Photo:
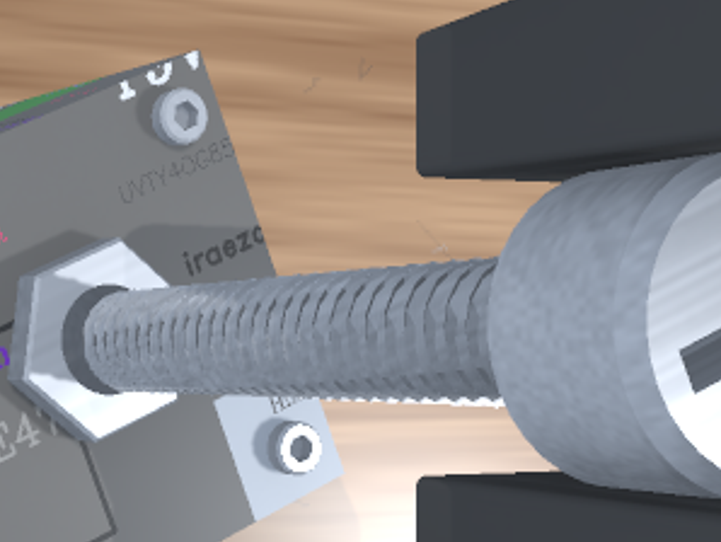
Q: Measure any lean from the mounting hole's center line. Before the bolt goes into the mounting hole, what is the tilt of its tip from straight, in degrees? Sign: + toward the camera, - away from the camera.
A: -4°

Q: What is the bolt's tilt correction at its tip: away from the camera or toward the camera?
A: The tip needs 4° toward the camera.

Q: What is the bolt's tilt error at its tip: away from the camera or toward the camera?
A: The tip is off by 4° away from the camera.
